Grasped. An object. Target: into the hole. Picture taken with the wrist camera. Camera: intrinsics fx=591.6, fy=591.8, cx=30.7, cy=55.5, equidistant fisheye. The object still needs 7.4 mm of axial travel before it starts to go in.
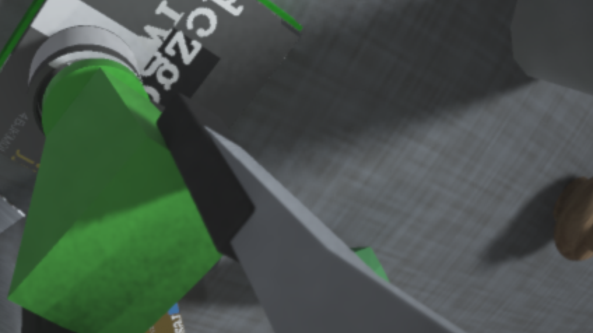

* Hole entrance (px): [86, 107]
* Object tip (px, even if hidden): [93, 102]
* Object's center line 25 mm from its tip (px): [102, 136]
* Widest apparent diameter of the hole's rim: 100 px
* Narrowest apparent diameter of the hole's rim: 89 px
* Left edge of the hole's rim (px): [36, 111]
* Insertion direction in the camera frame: [0.05, -0.38, 0.92]
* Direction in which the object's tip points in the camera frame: [0.00, -0.29, 0.96]
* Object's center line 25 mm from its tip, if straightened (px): [97, 145]
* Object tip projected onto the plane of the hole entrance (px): [92, 92]
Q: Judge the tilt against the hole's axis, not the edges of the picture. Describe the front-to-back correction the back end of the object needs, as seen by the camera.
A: Leaning away from the camera
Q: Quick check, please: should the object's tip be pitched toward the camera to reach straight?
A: Yes
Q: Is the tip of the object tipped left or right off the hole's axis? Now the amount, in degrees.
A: 4° left
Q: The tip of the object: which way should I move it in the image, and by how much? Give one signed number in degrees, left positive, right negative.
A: -4°
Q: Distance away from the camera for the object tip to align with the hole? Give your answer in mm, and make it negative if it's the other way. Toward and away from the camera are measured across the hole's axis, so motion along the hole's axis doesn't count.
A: 5.2
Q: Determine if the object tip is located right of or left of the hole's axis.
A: Right
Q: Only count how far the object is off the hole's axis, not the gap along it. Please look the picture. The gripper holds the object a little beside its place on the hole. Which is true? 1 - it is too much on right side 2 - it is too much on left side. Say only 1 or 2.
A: 1
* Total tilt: 6°
